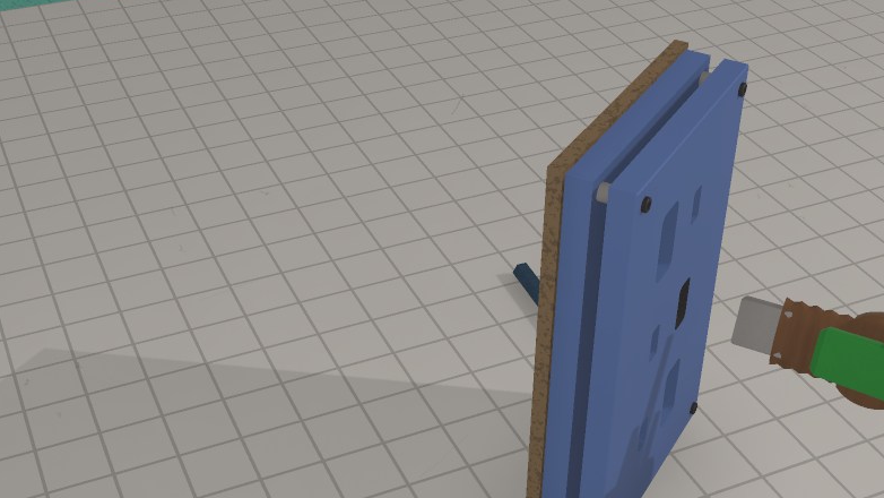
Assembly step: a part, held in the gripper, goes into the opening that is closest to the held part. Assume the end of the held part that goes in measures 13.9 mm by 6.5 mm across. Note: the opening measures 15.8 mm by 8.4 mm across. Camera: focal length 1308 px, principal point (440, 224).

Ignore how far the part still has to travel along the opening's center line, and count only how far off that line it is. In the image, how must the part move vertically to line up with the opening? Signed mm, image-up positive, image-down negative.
-1 mm

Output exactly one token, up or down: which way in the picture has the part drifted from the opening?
up

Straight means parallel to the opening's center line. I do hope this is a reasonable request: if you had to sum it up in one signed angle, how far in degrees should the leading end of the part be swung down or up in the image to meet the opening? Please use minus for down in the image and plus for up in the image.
+2°

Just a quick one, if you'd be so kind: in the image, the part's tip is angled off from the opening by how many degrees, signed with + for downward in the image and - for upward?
+2°

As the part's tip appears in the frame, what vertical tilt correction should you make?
Tip tilted up

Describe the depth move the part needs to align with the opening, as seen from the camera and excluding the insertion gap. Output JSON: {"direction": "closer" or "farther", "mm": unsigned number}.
{"direction": "farther", "mm": 2}
